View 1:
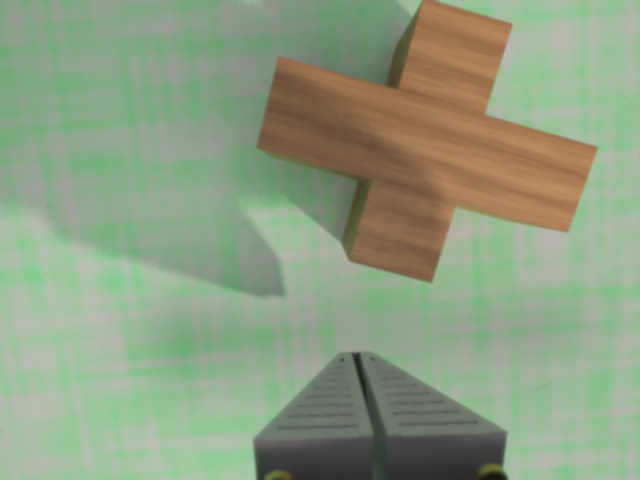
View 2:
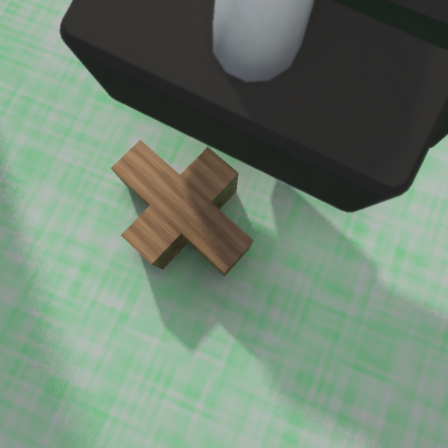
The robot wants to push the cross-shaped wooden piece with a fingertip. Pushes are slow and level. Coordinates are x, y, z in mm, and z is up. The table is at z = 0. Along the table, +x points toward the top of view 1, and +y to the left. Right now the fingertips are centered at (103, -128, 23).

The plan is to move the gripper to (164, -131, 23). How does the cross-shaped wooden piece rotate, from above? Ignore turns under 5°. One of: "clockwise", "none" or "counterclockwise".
clockwise

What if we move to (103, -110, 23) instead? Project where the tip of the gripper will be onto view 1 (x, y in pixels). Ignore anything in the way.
(292, 370)
